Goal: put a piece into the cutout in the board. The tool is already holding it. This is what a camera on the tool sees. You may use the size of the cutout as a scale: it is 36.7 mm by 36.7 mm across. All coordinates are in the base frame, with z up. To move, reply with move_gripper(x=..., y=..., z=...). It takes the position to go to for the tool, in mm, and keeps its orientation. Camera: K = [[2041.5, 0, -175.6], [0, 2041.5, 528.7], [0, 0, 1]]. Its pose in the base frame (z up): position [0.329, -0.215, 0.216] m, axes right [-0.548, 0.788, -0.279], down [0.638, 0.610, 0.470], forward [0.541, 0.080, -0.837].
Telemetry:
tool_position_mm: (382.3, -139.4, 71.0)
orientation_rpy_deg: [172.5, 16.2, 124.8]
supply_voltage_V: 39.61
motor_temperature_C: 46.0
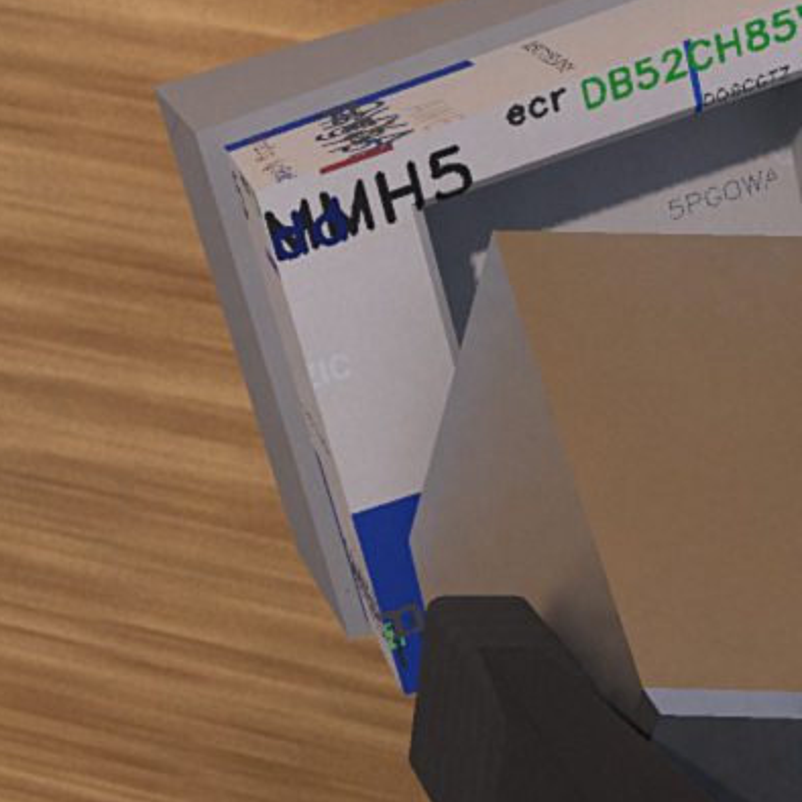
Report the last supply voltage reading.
39.61 V

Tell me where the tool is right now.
(382.3, -139.4, 71.0)

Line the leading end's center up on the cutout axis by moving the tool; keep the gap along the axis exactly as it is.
move_gripper(x=377.2, y=-138.4, z=69.6)
